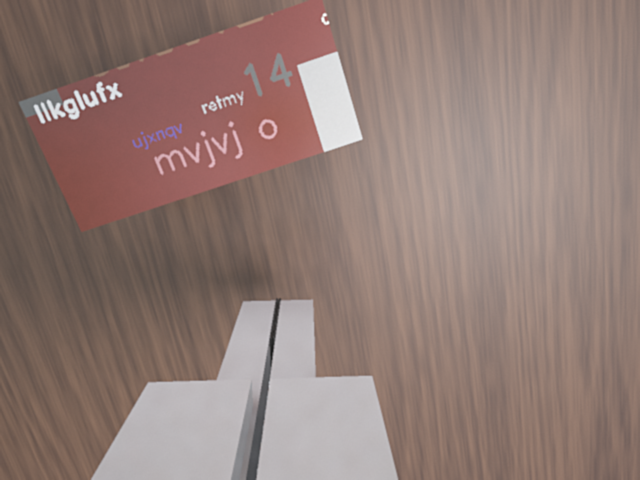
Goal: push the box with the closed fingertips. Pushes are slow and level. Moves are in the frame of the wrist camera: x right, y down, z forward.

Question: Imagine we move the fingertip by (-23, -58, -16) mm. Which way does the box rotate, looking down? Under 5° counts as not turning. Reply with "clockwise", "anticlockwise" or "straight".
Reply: clockwise

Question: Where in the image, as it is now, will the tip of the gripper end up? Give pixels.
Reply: (191, 120)

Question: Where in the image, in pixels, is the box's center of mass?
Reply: (214, 122)
